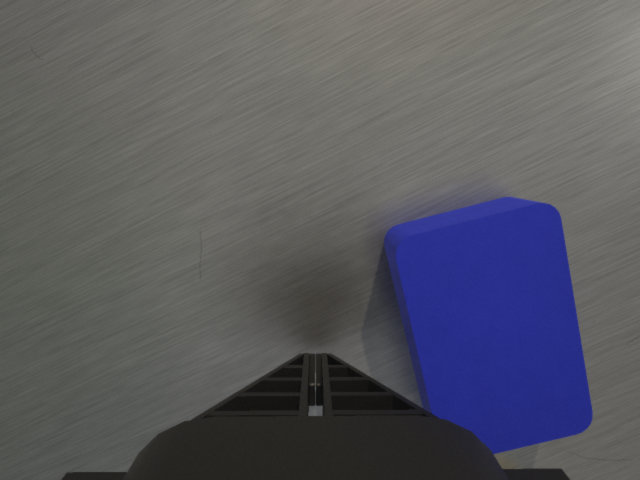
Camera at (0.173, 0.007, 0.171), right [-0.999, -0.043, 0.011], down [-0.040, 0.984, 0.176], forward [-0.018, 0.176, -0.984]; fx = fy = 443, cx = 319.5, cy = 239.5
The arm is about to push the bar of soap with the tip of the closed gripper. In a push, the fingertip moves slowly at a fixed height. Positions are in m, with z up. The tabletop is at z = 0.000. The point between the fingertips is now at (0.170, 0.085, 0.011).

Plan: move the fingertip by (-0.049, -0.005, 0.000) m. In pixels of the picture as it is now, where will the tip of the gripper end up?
(442, 356)

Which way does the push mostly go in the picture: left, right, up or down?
right

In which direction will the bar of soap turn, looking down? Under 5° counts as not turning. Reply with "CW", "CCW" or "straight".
CCW

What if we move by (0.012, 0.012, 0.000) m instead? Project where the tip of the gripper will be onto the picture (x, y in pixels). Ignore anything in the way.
(282, 391)
